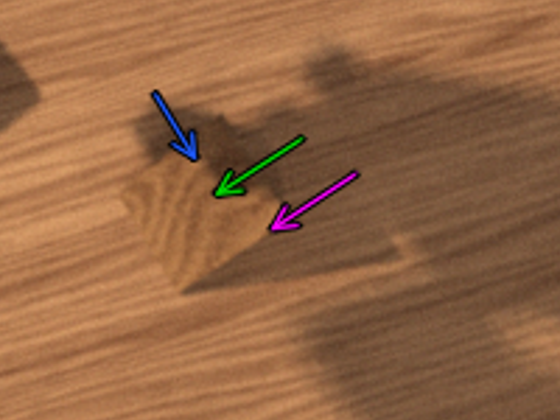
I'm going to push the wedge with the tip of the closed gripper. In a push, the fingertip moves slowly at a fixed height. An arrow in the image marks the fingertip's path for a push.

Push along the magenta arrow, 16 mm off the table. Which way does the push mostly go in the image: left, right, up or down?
left

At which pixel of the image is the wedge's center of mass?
[216, 195]

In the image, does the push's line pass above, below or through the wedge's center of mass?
Below it

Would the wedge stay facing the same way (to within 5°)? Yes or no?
No
